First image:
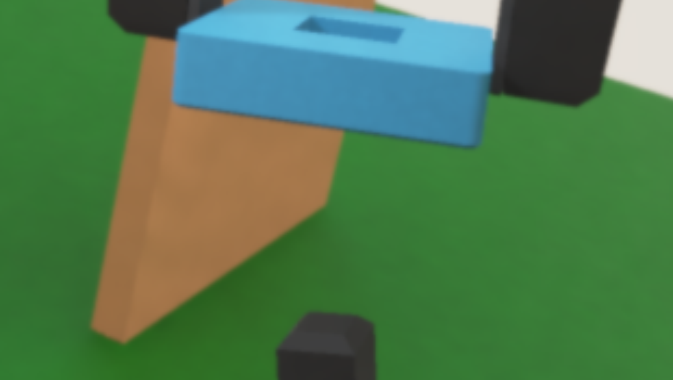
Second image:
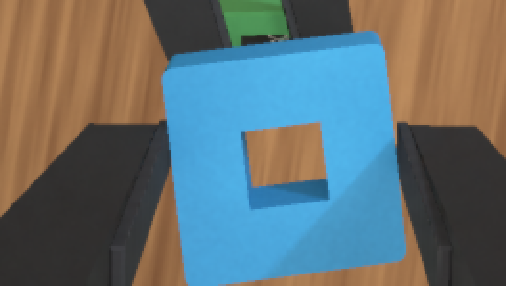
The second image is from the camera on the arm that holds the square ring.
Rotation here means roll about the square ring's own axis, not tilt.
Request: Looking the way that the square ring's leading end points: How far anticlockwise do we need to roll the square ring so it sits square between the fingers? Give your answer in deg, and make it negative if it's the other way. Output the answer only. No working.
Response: -7.6

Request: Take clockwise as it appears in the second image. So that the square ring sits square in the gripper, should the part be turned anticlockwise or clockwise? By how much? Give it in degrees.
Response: 7.6 deg clockwise

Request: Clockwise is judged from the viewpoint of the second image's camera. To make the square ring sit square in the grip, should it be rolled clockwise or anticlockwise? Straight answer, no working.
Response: clockwise

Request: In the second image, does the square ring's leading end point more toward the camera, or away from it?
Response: away

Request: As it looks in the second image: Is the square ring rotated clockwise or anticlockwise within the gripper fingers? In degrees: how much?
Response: 7.6 deg anticlockwise
